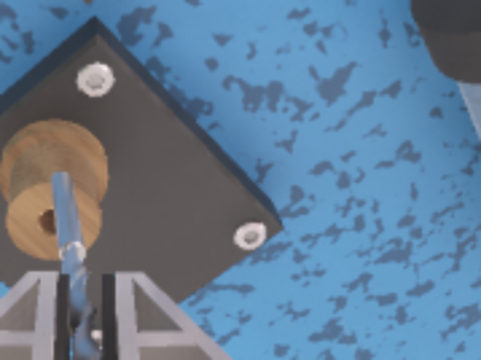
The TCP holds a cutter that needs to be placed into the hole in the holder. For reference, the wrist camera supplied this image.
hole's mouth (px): (53, 222)
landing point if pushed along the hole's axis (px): (61, 164)
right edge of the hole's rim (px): (68, 222)
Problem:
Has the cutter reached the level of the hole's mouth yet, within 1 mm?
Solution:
no
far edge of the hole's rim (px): (53, 234)
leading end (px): (61, 180)
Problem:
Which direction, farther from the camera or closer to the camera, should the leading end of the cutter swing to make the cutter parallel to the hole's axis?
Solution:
closer
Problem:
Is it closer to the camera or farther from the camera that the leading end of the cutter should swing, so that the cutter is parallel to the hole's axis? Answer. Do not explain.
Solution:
closer
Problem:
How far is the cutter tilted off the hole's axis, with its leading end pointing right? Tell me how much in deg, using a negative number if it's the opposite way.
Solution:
-3
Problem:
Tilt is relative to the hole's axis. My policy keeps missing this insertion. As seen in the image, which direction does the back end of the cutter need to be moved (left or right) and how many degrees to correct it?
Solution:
Left, 3 degrees
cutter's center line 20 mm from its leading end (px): (70, 242)
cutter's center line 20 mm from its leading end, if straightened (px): (62, 258)
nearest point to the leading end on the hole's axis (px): (53, 240)
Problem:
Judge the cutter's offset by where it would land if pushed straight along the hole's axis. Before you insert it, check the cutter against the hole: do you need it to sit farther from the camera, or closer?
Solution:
Farther
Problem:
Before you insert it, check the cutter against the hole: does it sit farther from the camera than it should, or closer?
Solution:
Closer
